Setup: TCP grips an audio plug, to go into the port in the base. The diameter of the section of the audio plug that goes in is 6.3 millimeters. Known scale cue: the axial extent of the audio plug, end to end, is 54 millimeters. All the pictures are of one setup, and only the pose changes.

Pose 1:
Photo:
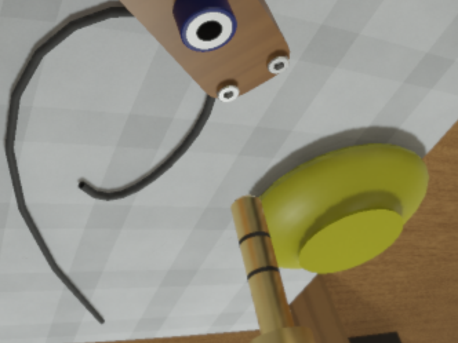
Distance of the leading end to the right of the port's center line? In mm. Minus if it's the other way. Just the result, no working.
-5.8

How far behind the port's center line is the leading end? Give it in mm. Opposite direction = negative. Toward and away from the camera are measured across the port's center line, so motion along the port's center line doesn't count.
1.2

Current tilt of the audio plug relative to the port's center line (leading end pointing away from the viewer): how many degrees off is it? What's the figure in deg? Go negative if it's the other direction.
-2
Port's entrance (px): [209, 30]

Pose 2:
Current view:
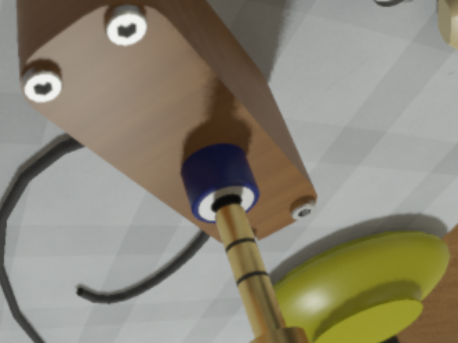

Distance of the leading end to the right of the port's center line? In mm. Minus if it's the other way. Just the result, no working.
-0.1

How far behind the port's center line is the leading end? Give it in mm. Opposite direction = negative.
-0.1

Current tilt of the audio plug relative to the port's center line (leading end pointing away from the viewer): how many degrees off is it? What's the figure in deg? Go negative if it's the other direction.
0
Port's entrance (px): [226, 203]
